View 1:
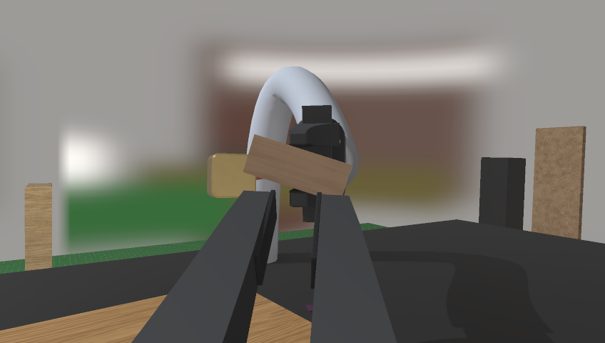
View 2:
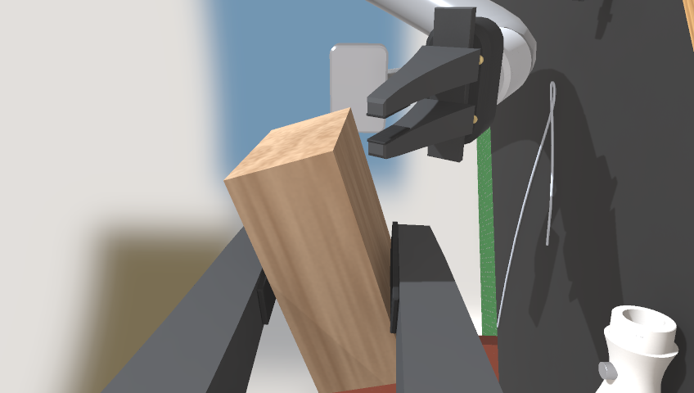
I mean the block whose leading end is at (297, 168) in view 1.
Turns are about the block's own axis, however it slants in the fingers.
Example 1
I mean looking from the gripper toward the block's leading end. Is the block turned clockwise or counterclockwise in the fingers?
Counterclockwise

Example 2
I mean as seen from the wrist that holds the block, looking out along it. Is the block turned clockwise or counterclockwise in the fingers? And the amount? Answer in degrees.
Counterclockwise, 18 deg
